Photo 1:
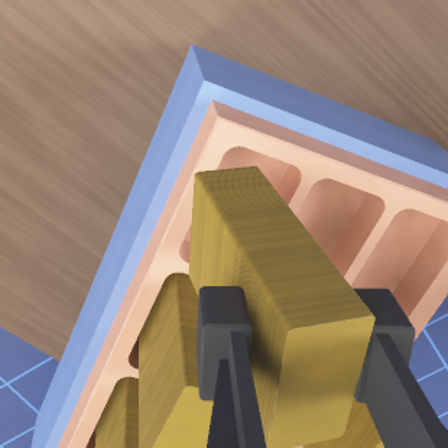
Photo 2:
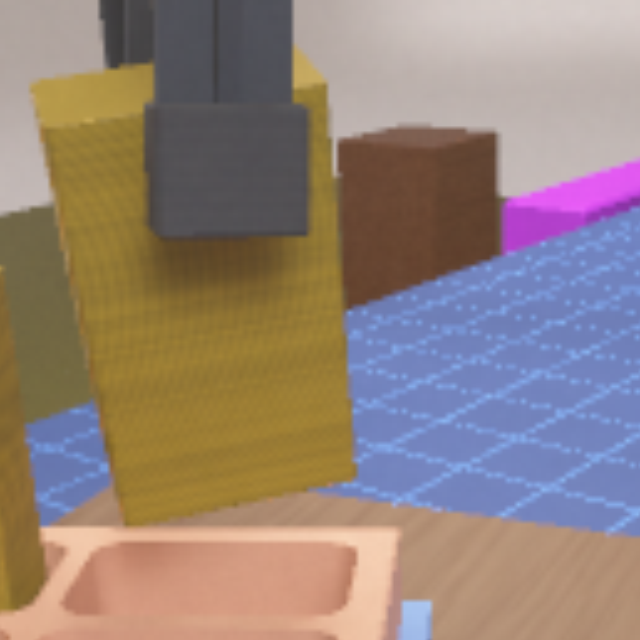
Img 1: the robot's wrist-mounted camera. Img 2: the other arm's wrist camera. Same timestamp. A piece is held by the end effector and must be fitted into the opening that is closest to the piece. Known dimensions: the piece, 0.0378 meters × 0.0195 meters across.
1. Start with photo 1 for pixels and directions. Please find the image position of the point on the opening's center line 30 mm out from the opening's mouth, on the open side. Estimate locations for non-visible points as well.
(254, 266)

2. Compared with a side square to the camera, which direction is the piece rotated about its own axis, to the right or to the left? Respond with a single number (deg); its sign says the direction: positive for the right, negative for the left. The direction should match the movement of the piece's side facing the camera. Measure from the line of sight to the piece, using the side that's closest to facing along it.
29

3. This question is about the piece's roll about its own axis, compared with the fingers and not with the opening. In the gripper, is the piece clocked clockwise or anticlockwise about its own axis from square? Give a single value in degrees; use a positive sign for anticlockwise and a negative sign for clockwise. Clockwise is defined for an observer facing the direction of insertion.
-1

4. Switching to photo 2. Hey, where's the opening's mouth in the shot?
(213, 577)

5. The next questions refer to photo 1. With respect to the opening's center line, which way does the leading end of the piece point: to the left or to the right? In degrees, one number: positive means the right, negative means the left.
-10

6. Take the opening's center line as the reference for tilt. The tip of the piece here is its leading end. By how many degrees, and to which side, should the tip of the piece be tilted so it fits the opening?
10° to the right

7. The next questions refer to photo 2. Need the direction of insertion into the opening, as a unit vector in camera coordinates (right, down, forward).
[0.04, 0.91, 0.42]

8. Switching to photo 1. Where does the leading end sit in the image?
(222, 223)

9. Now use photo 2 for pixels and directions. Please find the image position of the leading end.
(231, 472)

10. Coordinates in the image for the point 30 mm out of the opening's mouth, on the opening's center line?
(197, 401)

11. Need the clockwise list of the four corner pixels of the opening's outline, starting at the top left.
(97, 541), (360, 542), (345, 617), (52, 614)

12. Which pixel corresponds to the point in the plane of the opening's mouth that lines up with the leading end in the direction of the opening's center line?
(237, 553)

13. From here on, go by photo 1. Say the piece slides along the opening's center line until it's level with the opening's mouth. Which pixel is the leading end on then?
(216, 201)

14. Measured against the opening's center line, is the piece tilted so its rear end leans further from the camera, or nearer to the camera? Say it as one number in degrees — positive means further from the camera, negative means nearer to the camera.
8

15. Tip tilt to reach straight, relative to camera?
8° away from the camera.

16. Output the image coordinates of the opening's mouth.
(238, 215)

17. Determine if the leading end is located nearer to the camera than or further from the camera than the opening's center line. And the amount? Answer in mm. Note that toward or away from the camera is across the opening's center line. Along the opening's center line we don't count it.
7.5 mm nearer

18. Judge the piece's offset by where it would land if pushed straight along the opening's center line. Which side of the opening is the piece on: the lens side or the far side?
the lens side

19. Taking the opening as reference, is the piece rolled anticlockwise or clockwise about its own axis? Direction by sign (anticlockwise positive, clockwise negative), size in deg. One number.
21

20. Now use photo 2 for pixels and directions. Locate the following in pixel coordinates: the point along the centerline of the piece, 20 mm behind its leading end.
(215, 366)

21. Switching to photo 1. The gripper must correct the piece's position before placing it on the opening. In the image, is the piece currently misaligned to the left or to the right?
To the left

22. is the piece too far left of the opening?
yes

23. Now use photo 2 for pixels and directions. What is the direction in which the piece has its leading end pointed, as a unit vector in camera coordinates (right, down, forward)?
[0.06, 0.79, 0.61]

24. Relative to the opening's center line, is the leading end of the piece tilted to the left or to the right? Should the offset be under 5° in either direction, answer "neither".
neither

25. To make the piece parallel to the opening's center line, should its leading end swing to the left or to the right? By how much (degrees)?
3° left

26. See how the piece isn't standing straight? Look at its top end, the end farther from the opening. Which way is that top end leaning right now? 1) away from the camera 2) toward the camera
2

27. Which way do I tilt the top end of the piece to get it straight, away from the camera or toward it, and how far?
Away from the camera, 12 degrees
